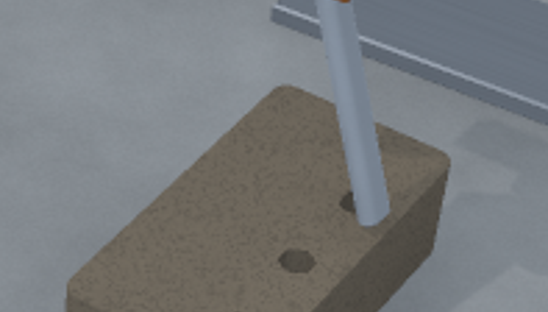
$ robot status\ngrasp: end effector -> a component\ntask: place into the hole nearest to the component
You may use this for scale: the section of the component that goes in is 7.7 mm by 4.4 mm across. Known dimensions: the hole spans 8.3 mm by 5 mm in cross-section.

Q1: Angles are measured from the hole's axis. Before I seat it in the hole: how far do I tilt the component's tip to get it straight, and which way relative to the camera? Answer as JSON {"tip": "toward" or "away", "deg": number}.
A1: {"tip": "away", "deg": 11}
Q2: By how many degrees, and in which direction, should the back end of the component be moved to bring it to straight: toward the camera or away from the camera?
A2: 11°, toward the camera
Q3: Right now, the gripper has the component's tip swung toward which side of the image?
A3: Right
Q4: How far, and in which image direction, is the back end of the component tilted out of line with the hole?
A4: 18° to the left
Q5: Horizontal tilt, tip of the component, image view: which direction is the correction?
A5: Left
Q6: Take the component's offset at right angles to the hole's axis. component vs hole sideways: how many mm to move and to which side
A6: 3.8 mm, left
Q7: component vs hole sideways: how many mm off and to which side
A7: 3.8 mm, right
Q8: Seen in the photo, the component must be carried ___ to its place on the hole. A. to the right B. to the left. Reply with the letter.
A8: B
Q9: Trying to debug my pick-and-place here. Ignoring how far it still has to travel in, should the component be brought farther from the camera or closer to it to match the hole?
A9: Farther
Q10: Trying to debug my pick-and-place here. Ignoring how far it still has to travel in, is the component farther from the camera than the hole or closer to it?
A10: Closer
